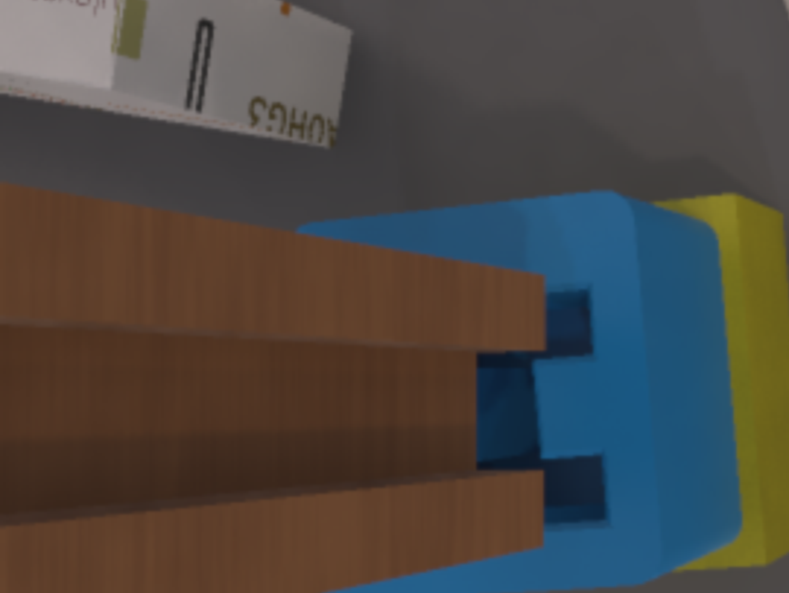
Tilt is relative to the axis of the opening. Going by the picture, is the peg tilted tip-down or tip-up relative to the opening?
tip-down
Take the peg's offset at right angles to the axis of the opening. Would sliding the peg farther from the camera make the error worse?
No
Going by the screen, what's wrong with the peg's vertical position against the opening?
It's high
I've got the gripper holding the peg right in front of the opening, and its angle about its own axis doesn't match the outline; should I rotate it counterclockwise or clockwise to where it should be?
Rotate it 4.3° counterclockwise.
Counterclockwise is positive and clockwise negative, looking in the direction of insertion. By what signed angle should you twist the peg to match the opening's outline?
+4.3°
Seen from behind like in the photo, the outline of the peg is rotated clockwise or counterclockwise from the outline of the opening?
clockwise
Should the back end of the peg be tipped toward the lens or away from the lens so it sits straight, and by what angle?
Toward the lens, 4.8°
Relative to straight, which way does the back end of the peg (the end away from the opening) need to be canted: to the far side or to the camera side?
Camera side
